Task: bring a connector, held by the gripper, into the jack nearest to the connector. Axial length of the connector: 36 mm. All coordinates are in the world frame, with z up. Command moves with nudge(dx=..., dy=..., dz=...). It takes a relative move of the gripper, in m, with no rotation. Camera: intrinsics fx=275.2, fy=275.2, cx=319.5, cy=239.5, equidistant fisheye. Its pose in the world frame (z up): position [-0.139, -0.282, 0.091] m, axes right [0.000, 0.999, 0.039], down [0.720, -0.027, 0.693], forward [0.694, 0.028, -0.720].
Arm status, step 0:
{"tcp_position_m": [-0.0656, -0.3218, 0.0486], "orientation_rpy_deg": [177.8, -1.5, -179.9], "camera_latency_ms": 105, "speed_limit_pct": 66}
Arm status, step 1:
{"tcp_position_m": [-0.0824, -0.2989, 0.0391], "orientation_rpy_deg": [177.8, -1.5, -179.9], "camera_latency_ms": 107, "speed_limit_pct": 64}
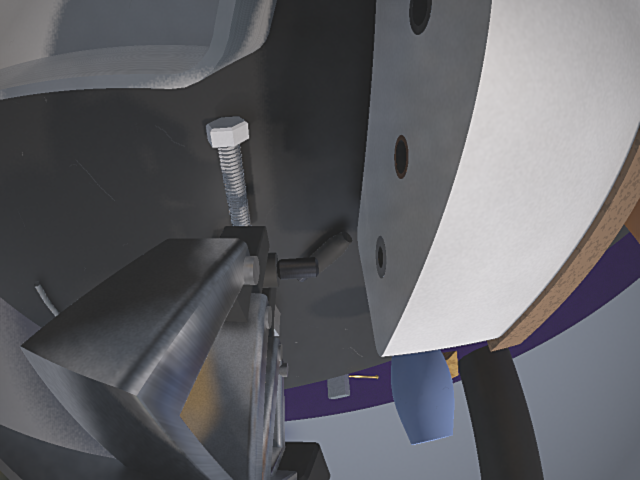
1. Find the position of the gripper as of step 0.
[-0.0656, -0.3218, 0.0486]

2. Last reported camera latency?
107 ms

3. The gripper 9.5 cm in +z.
nudge(dx=0.0000, dy=0.0000, dz=0.0950)

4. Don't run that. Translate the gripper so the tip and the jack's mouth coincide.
nudge(dx=-0.0026, dy=0.0169, dz=-0.0004)
